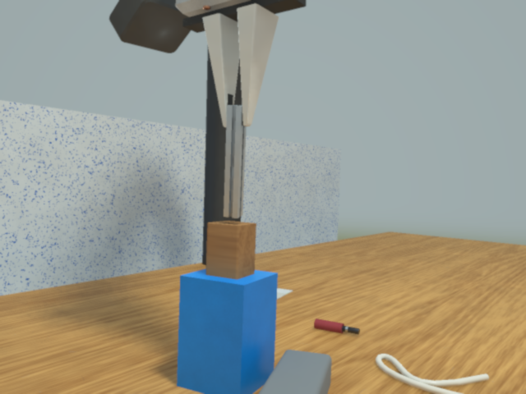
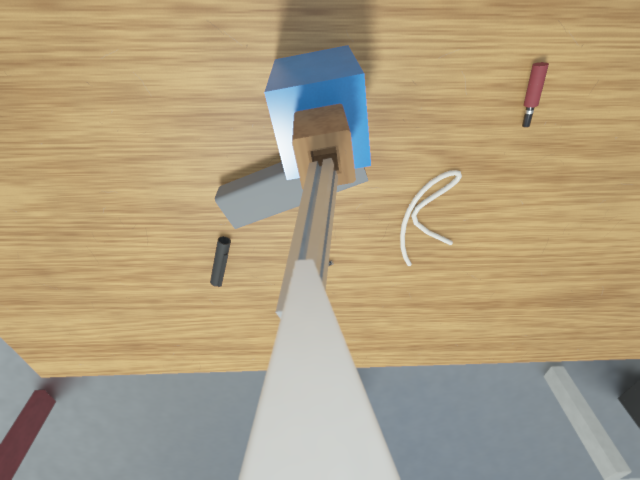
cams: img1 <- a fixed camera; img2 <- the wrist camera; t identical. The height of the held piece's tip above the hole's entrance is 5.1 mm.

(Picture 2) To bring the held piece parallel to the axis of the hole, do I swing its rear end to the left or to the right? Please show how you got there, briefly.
Tip at (323, 170)
30 mm back along its center line: (316, 216)
If it were straight, that would be at (327, 209)
The difference has a component of 12.3 px to the left
At about 2.73 px/mm, that's 12.3 / 2.73 = 4.5 mm
Its rear end leans asin(4.5 / 30) = 9° that way, so its tip points to the right
So: Right
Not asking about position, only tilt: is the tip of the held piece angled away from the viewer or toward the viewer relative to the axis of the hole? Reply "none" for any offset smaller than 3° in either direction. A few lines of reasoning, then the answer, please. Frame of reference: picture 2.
Tip at (323, 170)
30 mm back along its center line: (316, 216)
If it were straight, that would be at (327, 209)
The difference has a component of 6.9 px away from the viewer
At about 2.26 px/mm, that's 6.9 / 2.26 = 3.1 mm
Its rear end leans asin(3.1 / 30) = 6° that way, so its tip points toward the viewer
So: Toward
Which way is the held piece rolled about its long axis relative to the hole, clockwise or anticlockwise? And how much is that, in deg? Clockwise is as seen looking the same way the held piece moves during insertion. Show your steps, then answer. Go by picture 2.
Across its tip, its midline runs from (313, 172) to (334, 167)
Matched to the hole, that would run from (312, 171) to (335, 169)
So it's rolled about 9° anticlockwise
So: 9° anticlockwise
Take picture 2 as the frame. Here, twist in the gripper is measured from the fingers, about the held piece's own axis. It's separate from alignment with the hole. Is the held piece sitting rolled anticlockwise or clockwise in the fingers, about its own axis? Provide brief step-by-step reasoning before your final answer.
Across its tip, its midline runs from (313, 172) to (334, 167)
Square in the fingers, that would run from (312, 169) to (335, 170)
So it's rolled about 17° anticlockwise
So: Anticlockwise
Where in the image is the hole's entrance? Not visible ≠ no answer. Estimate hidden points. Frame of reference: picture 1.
(232, 223)
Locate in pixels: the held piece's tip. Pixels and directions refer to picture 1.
(233, 215)
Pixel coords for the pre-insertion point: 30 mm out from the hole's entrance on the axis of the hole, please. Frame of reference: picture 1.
(233, 179)
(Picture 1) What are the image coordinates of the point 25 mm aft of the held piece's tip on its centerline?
(234, 179)
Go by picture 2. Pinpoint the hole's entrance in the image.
(325, 162)
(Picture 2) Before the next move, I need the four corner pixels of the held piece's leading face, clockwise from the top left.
(309, 163), (331, 157), (338, 177), (316, 181)
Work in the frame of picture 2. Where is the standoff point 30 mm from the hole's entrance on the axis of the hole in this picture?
(328, 198)
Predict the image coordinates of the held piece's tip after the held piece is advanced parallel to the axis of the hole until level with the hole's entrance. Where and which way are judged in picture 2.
(323, 164)
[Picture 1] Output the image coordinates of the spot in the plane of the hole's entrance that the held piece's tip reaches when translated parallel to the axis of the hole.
(232, 223)
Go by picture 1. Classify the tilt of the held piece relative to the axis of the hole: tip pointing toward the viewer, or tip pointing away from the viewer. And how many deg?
10° away
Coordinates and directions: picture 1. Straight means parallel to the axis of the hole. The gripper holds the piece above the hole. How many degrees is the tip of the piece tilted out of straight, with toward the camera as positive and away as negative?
-10°
